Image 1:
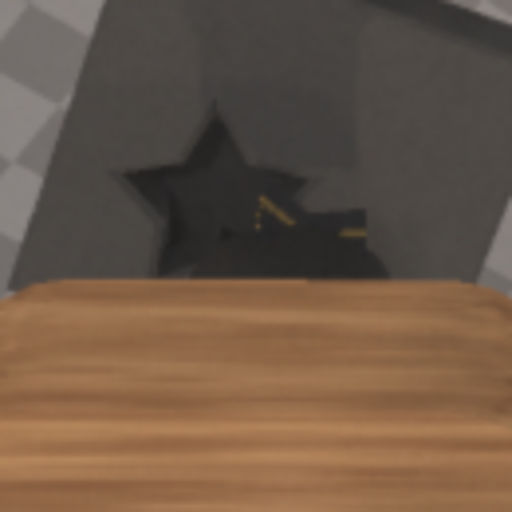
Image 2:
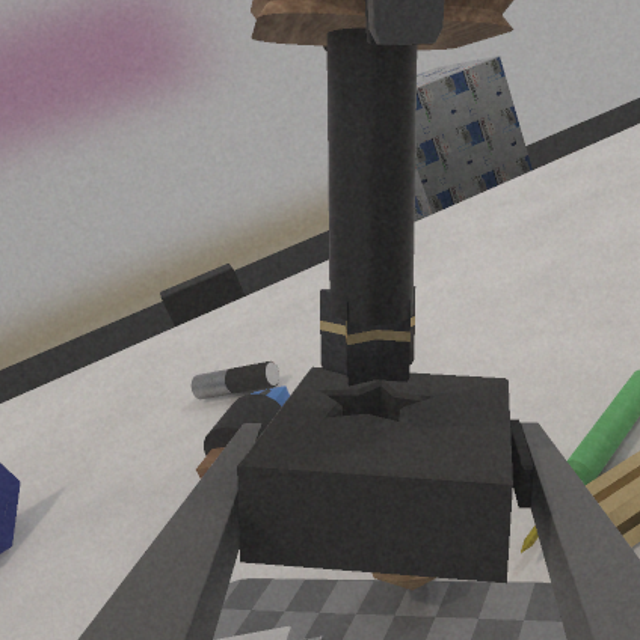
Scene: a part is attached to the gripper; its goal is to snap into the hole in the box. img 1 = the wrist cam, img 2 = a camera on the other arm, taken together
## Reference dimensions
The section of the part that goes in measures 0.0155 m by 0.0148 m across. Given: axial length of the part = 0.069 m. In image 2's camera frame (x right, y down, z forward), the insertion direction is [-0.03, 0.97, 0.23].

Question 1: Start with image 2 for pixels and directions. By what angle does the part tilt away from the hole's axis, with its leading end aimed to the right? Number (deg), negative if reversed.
0.6
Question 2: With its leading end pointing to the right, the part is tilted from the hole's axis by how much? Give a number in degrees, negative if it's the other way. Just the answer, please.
0.6
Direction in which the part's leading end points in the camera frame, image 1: [-0.01, -0.26, 0.97]
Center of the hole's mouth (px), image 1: (214, 207)
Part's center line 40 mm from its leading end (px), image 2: (371, 116)
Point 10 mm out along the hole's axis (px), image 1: (206, 241)
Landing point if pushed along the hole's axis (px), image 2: (370, 418)
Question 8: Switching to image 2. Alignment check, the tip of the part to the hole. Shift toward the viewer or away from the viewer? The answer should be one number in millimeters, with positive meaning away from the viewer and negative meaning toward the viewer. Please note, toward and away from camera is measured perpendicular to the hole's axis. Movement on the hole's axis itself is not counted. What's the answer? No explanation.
8
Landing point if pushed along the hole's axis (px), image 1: (298, 226)
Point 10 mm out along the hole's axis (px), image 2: (373, 345)
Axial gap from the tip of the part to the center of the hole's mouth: 8 mm
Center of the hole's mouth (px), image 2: (372, 400)
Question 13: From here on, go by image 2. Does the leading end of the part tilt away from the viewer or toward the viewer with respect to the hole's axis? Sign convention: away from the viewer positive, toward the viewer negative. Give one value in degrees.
-0.2
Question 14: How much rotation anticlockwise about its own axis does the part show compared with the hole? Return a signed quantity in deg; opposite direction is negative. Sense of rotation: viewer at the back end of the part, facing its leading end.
19.7
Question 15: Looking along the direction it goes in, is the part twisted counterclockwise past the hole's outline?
Yes.
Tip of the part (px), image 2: (371, 371)
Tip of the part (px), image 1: (295, 254)
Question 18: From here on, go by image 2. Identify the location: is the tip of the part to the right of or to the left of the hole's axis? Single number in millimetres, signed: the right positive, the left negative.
0
